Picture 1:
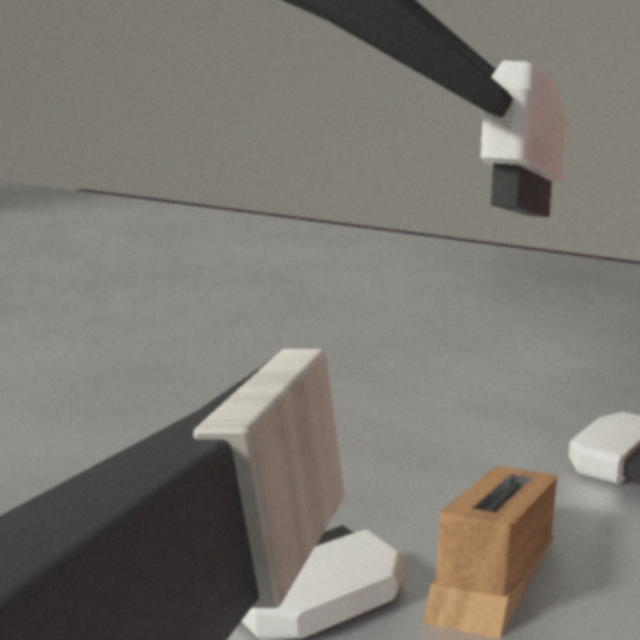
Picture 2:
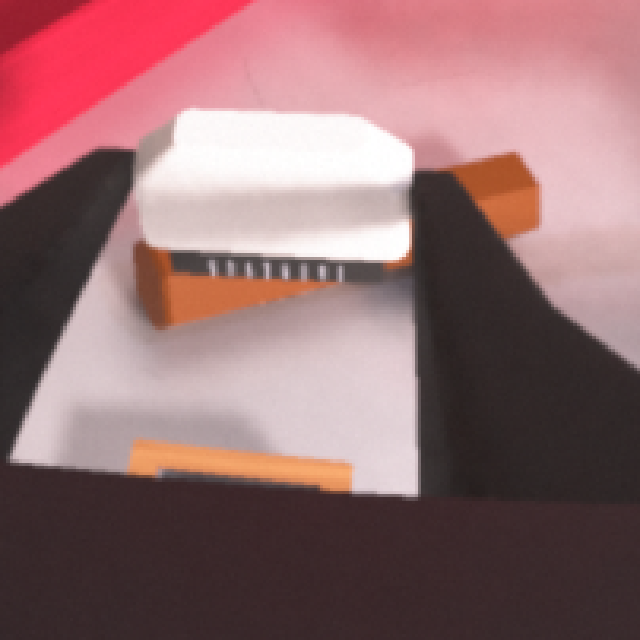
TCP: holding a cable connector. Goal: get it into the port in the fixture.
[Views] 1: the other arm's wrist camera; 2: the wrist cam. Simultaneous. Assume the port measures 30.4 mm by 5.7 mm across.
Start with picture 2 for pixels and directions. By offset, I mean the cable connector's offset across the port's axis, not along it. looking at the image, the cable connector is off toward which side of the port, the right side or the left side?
the right side
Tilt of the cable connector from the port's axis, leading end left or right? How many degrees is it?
3° right
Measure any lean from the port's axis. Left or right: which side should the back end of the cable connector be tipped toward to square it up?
Right
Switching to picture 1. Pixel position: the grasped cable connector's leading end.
(522, 212)
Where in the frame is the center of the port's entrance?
(503, 492)
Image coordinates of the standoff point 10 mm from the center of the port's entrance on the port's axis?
(507, 452)
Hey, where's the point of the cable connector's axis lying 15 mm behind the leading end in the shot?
(526, 139)
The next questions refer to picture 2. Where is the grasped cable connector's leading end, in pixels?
(279, 265)
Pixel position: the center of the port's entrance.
(237, 490)
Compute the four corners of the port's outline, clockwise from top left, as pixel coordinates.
(158, 467), (320, 485), (317, 512), (153, 493)
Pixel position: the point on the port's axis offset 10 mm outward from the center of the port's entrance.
(235, 463)
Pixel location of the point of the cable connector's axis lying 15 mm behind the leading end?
(274, 197)
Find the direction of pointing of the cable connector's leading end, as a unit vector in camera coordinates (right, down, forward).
[-0.03, 0.68, 0.73]
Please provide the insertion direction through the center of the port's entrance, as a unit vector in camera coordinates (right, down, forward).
[-0.08, 0.71, 0.70]
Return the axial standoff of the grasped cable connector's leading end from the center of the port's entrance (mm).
65.9
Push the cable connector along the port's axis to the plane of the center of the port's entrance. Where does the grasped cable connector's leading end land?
(278, 489)
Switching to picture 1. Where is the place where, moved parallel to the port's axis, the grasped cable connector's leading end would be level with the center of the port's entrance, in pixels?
(498, 501)
